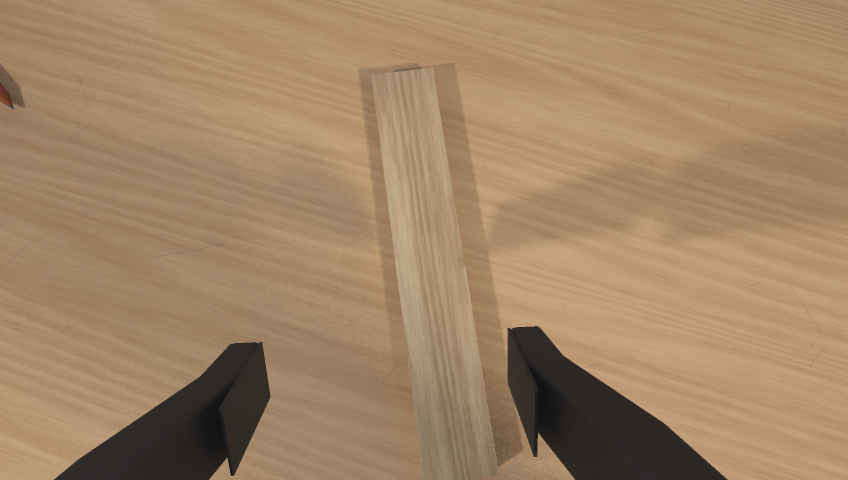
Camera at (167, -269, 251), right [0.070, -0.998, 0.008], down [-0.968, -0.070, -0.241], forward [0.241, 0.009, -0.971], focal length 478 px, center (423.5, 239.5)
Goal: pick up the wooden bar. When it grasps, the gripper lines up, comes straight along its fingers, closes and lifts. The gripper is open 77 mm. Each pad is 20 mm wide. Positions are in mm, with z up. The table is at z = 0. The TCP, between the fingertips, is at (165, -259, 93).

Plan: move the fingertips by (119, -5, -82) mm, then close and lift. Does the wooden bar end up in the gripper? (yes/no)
yes
